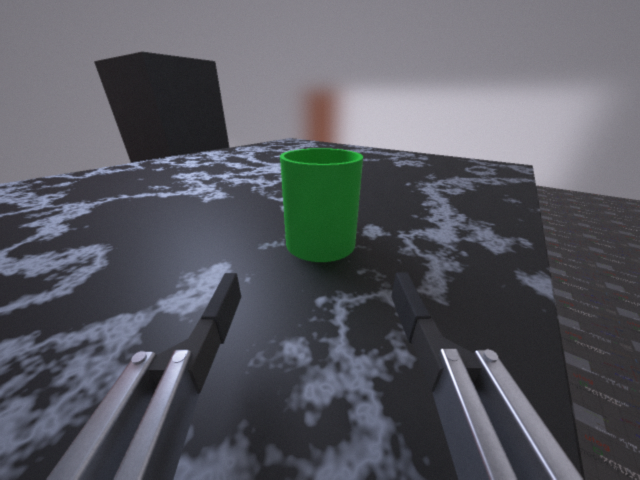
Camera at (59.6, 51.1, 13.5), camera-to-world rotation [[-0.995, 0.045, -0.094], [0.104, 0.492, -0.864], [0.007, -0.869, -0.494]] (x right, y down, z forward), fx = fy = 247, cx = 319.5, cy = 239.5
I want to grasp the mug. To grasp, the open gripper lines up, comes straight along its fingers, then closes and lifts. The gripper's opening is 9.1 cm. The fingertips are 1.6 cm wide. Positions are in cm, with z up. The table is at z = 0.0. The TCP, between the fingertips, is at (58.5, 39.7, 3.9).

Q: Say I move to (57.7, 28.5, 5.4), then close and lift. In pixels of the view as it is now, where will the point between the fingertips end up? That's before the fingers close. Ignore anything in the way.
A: (314, 196)

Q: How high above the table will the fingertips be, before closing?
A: 5.4 cm

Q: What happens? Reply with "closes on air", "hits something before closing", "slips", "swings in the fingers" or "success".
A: success

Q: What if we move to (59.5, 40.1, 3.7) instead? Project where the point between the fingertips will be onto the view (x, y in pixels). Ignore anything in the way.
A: (300, 293)

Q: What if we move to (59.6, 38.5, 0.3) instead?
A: (300, 314)
